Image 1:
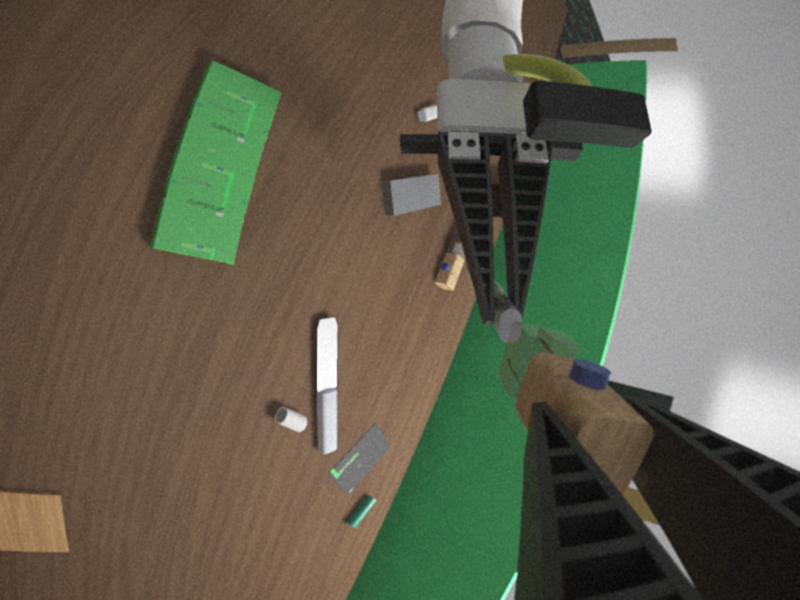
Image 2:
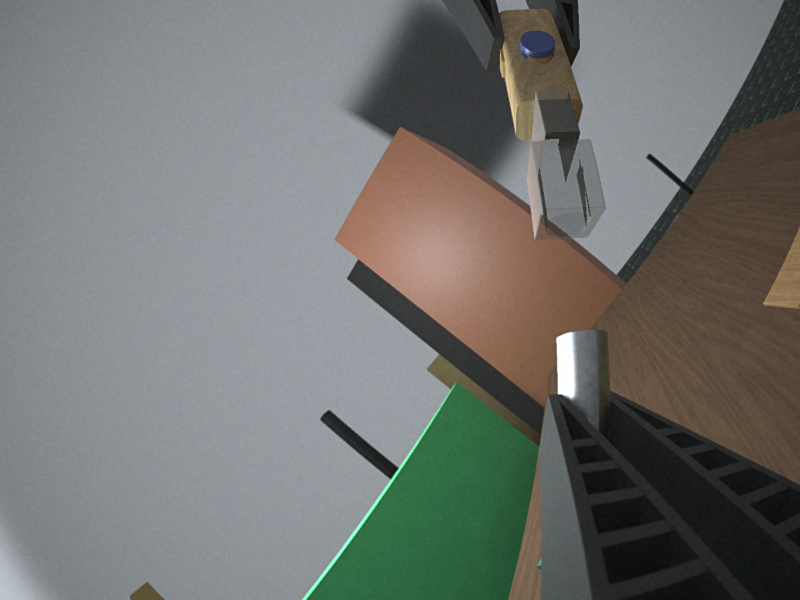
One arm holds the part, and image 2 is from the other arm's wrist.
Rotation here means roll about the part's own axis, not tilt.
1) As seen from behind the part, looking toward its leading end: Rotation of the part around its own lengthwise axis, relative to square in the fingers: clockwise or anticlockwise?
Clockwise

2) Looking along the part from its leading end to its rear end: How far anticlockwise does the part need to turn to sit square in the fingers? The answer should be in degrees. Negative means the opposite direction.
-12

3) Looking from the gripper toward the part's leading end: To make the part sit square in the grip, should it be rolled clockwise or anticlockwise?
Anticlockwise
